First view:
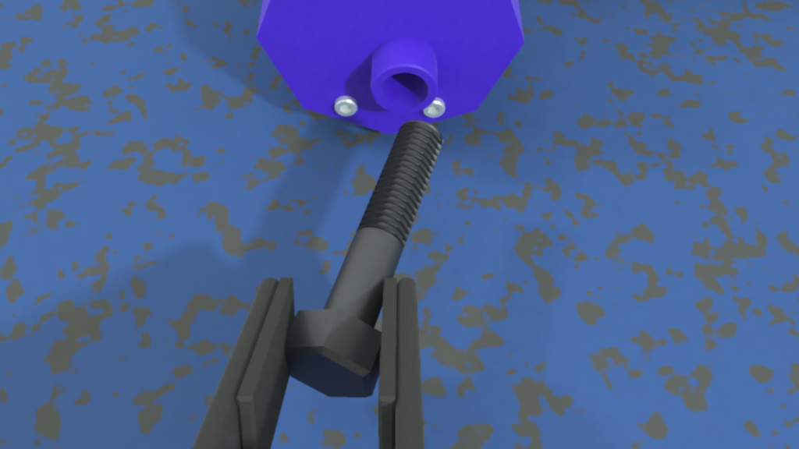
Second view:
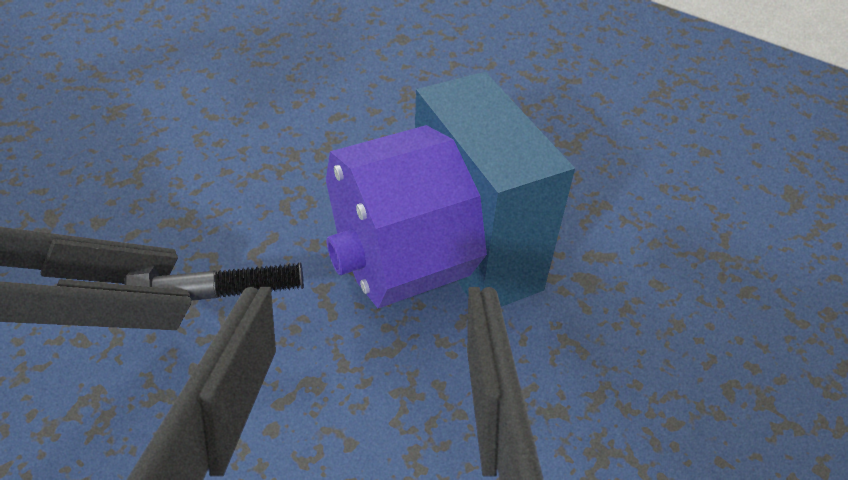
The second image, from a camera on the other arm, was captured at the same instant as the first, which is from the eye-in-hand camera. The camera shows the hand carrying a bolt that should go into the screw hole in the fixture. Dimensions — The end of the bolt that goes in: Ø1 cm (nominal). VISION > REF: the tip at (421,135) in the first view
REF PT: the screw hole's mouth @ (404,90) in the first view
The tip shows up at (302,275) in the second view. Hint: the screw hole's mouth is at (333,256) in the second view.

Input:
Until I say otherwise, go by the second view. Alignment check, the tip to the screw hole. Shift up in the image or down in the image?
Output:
up
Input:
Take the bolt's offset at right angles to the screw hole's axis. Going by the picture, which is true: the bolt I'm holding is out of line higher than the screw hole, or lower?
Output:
lower
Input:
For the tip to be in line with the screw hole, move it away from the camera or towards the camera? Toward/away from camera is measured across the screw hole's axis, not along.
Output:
away
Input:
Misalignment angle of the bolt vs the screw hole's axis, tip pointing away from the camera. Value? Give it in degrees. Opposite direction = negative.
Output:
-12
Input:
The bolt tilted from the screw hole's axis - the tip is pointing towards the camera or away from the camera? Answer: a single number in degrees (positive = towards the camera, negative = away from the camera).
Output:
+12
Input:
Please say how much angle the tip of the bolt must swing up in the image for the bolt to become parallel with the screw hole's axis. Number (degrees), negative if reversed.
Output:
+12
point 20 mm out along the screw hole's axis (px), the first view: (404,157)
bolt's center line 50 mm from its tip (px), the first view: (342,333)
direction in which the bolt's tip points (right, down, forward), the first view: [0.29, -0.76, 0.58]
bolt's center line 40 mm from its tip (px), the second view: (186,287)
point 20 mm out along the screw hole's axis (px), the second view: (280,273)
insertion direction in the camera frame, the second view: [0.90, -0.30, 0.32]
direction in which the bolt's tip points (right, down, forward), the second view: [0.99, -0.10, 0.12]
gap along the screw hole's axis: 13 mm
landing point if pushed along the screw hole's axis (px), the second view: (337,264)
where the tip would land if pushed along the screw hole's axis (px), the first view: (420,93)
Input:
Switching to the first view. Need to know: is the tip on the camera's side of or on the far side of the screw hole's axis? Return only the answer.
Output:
far side
